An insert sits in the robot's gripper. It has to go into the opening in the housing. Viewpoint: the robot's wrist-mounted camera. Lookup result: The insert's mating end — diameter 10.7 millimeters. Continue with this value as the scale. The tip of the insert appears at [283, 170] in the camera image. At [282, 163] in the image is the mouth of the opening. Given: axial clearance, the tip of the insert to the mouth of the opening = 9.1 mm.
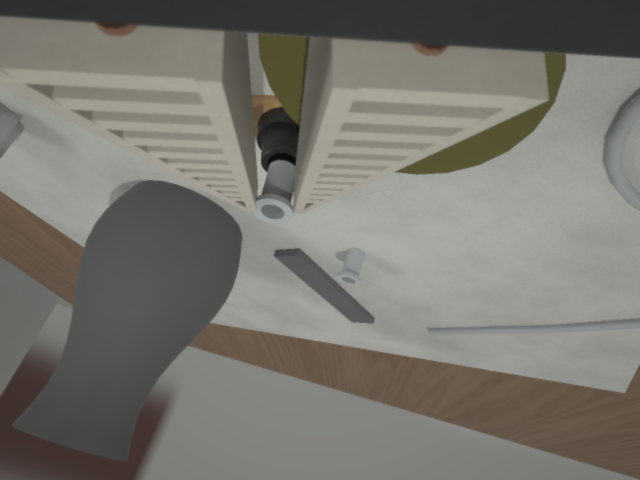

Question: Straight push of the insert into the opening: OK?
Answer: Not yet. Swing the insert's rear end 11° right, pivoting on its leading end. Shift the insert 6.1 mm away from the camera. Then push it straight in.
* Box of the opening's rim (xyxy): [267, 152, 297, 173]
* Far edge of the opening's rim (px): [282, 173]
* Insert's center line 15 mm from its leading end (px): [275, 202]
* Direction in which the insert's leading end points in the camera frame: [0.14, -0.83, 0.55]
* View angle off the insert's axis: 49°
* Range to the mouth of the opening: 17.7 cm
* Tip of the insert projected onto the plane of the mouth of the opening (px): [283, 152]
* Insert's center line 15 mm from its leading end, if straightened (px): [283, 202]
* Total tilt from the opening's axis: 11°
